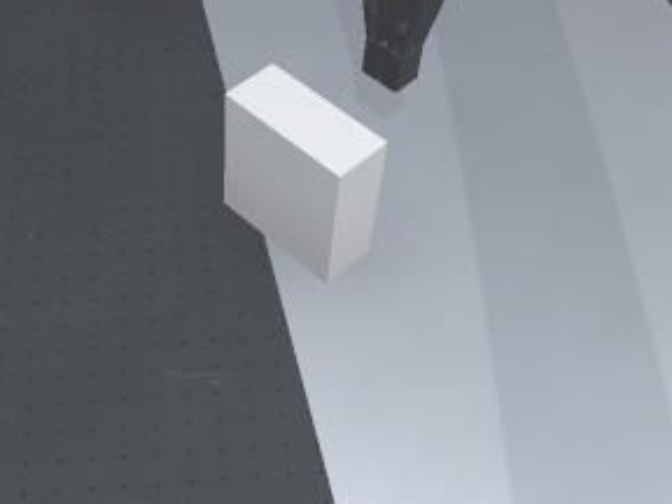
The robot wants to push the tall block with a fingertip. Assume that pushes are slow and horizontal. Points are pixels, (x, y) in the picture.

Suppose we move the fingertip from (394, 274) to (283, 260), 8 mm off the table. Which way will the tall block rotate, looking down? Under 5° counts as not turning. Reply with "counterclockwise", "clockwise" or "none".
clockwise
